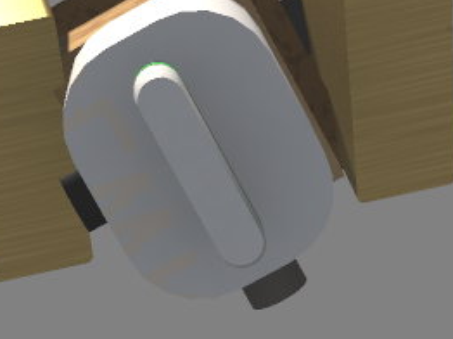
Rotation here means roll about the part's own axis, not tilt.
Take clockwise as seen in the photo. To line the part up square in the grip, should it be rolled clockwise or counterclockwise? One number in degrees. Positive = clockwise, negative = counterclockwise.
18.0

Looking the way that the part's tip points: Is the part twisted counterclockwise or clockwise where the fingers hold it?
clockwise

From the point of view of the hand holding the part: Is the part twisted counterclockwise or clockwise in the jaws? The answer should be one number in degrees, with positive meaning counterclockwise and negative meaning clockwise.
-18.0
